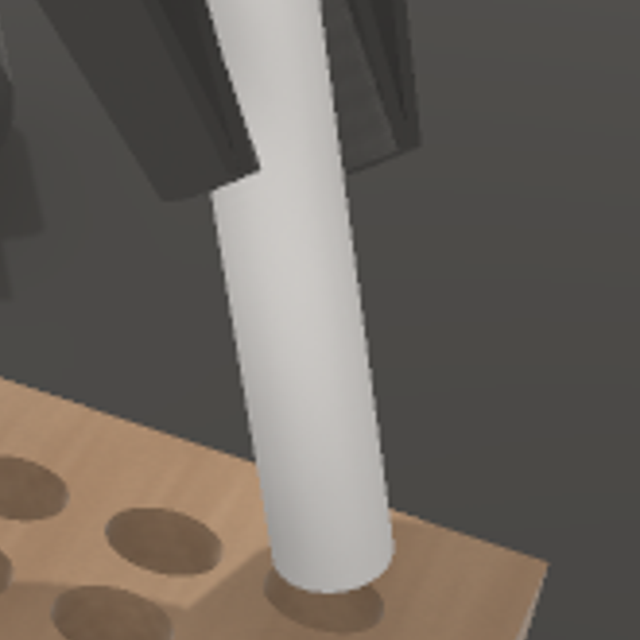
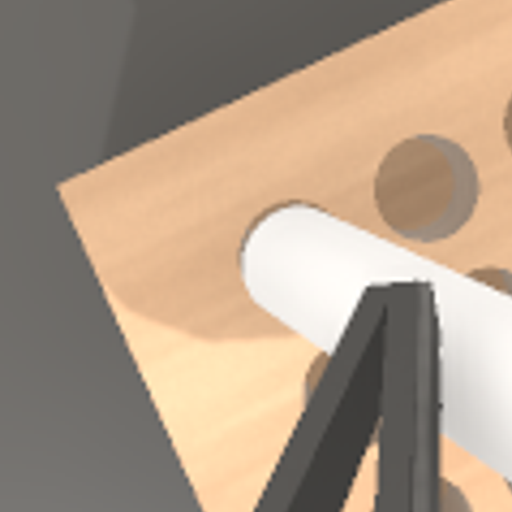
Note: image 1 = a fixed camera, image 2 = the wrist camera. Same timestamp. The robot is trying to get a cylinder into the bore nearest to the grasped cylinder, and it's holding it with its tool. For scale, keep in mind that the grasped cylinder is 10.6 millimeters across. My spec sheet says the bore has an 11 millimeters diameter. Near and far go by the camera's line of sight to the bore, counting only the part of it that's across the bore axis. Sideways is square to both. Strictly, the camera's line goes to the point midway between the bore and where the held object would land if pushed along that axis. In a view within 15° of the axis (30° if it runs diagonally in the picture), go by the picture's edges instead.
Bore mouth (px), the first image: [323, 596]
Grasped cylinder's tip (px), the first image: [333, 555]
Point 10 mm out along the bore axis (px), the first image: [348, 506]
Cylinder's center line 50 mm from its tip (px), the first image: [264, 105]
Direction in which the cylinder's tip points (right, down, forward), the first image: [0.26, 0.78, 0.57]
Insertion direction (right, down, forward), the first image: [-0.09, 0.86, 0.50]
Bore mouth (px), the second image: [293, 255]
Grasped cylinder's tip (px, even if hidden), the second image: [293, 259]
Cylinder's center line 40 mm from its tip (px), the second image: [476, 363]
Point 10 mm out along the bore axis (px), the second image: [293, 262]
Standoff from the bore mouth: 0.44 cm
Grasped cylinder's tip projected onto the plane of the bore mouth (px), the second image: [293, 256]
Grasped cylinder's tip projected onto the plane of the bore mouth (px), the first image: [322, 595]

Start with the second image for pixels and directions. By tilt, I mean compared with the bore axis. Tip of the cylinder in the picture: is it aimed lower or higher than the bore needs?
higher

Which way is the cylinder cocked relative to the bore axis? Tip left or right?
Left

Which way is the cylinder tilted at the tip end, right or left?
Left

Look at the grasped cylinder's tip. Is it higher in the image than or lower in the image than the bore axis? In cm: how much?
Lower, 0.02 cm

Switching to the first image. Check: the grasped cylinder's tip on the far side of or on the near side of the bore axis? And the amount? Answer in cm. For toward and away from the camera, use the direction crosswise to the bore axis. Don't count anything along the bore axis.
Far side, 0.01 cm

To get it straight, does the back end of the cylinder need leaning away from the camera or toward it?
Away from the camera
